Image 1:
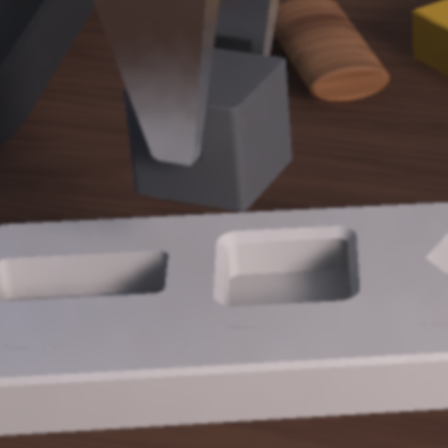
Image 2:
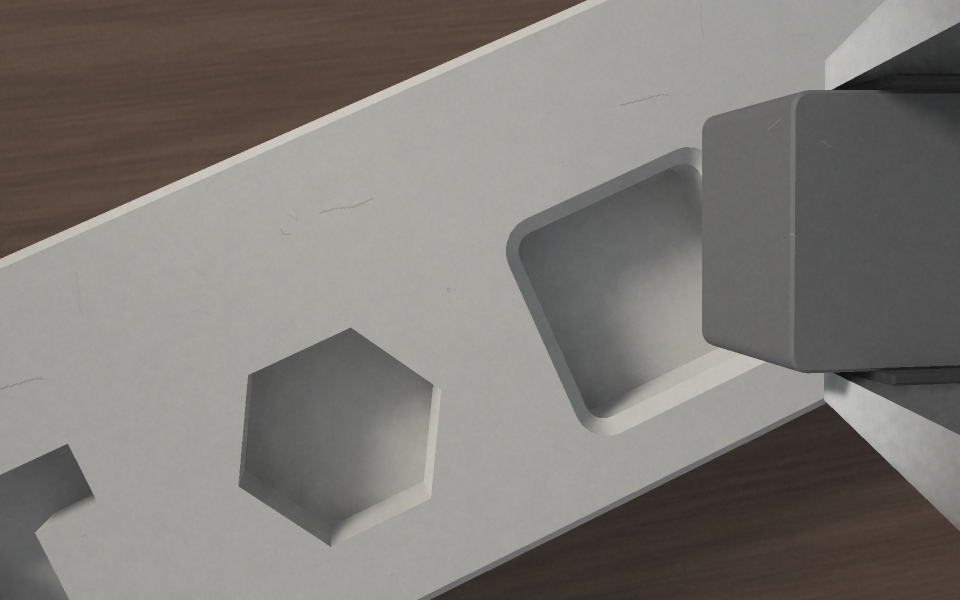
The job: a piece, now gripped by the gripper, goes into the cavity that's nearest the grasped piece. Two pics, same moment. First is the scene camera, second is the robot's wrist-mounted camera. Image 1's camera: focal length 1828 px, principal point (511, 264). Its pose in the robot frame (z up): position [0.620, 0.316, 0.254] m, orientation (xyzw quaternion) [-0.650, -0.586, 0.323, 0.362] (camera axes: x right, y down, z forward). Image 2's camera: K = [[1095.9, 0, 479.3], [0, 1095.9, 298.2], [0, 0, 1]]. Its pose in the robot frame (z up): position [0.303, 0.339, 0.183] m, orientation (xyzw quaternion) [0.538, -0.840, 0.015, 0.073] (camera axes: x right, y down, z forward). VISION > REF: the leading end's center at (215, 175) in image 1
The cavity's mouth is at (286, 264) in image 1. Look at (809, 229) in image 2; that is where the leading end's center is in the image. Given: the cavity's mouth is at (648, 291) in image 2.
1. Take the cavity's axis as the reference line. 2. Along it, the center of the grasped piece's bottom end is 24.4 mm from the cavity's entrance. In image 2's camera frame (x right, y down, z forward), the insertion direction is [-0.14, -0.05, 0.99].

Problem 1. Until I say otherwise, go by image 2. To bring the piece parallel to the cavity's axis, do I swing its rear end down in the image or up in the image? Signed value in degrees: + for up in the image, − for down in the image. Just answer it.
0.7

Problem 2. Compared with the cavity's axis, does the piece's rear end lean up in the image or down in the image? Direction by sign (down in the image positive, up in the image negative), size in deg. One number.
0.7

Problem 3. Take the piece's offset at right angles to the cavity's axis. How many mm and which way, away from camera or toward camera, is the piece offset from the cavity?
10.6 mm away from the camera.

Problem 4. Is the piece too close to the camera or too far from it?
Too far

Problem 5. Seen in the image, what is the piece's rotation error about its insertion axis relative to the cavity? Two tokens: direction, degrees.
clockwise 23.6

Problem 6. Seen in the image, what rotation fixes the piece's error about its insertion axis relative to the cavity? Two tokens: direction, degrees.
anticlockwise 23.6
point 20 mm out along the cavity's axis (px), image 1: (281, 184)
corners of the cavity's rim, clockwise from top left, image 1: (225, 236), (347, 230), (351, 295), (222, 302)
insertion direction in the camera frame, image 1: [0.00, 0.85, 0.53]
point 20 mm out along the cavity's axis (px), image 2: (699, 300)
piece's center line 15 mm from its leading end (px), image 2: (878, 230)
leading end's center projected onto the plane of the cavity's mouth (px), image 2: (729, 231)
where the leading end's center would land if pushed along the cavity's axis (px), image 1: (224, 274)
